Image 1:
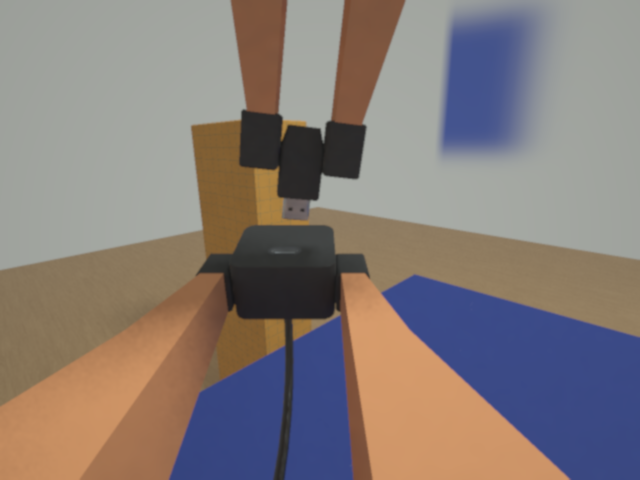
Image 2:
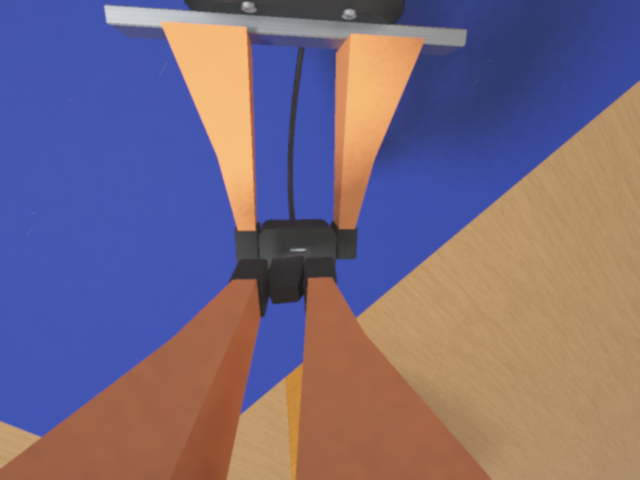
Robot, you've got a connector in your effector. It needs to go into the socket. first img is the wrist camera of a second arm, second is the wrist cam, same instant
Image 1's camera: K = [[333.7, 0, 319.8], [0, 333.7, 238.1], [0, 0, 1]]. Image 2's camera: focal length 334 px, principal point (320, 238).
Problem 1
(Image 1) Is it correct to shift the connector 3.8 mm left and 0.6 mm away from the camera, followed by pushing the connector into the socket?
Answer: No. Tilt the connector's back end 8° left and 8° towards the camera, pivoting on its tip. Roll it 8° clockwise, as seen from its back end. Then make that move, and push it straight in.

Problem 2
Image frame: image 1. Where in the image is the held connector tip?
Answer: (295, 219)

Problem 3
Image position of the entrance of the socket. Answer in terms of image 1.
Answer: (284, 250)

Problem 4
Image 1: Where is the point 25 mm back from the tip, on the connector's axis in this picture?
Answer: (303, 135)

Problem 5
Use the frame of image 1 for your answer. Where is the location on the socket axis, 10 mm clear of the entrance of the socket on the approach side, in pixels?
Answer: (283, 222)

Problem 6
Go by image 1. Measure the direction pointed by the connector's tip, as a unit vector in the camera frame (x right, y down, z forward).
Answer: [-0.12, 0.95, 0.30]

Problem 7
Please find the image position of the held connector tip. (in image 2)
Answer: (290, 258)

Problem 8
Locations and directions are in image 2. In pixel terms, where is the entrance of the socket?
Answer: (298, 250)

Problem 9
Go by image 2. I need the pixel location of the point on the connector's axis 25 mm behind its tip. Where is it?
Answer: (285, 291)

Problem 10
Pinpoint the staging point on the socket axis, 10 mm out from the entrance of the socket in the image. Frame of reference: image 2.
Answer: (299, 257)

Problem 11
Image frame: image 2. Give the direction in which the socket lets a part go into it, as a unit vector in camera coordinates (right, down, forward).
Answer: [-0.13, -0.24, 0.96]

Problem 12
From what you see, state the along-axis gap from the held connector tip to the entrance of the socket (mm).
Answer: 11.4 mm

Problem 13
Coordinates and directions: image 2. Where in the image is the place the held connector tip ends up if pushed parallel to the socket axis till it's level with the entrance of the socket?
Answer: (289, 250)

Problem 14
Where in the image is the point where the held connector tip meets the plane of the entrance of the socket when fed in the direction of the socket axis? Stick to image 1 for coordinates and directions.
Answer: (296, 251)
